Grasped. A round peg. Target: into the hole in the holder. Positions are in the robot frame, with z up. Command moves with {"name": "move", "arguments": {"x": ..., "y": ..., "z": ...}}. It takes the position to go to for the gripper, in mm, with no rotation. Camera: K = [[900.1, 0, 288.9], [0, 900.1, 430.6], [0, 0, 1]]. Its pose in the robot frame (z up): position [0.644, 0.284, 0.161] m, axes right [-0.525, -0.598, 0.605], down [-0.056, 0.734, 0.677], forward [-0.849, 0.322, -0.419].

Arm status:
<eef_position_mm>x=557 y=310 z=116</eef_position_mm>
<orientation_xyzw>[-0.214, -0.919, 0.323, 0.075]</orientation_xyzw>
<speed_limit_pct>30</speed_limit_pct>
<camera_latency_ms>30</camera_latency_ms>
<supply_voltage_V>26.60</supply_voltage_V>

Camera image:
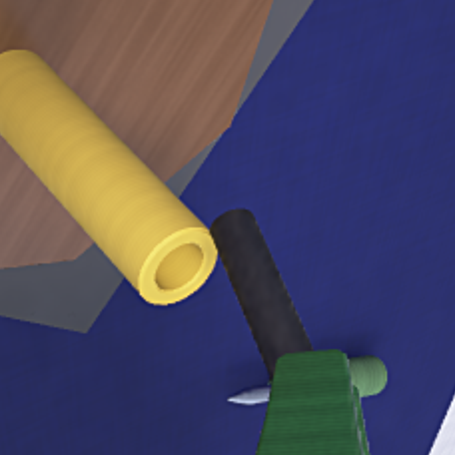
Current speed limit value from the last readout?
30%
